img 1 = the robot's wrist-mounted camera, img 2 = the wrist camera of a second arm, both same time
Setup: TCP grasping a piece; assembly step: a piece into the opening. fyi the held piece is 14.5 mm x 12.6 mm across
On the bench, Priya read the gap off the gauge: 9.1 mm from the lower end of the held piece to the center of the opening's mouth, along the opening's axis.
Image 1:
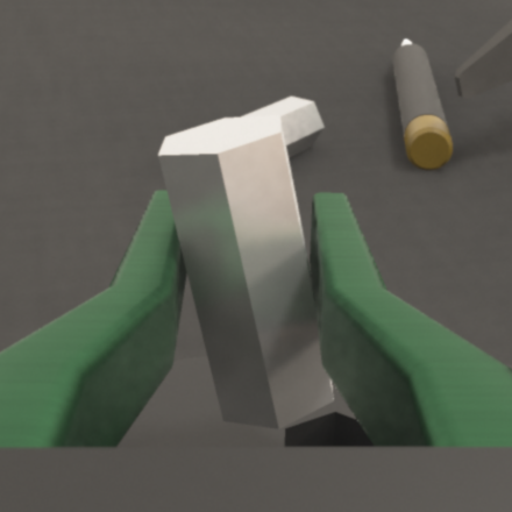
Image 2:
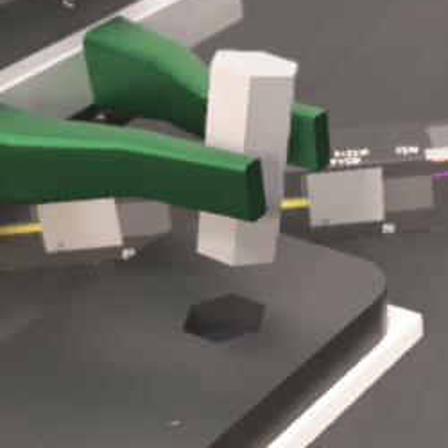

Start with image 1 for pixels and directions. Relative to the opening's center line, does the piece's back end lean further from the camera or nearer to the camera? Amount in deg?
Further, 4 degrees
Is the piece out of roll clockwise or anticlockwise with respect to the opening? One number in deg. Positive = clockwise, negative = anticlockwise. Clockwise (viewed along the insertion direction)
-2
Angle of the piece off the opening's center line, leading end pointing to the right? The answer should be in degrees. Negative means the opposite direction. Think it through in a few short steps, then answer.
Leading end at (278, 394)
30 mm back along its center line: (223, 147)
If it were straight, that would be at (285, 150)
The difference has a component of 63.5 px to the left
At about 9.67 px/mm, that's 63.5 / 9.67 = 6.6 mm
Its back end leans asin(6.6 / 30) = 13° that way, so its leading end points to the right
Answer: +13
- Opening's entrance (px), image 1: (337, 449)
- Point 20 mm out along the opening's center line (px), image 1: (347, 306)
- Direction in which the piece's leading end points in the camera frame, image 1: [0.18, 0.93, 0.32]
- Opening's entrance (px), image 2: (224, 317)
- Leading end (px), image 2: (237, 248)
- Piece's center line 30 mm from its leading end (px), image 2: (254, 72)
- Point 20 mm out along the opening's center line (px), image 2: (208, 213)
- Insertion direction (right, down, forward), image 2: [0.02, 0.80, 0.61]
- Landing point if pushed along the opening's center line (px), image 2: (244, 293)
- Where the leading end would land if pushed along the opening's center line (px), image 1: (276, 457)
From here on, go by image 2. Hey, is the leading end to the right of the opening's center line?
Yes
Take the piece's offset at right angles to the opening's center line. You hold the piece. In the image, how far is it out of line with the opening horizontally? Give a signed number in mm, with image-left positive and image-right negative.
-3.8 mm
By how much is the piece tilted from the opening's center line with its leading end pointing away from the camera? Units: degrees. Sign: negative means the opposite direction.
-6
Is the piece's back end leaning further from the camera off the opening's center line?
Yes
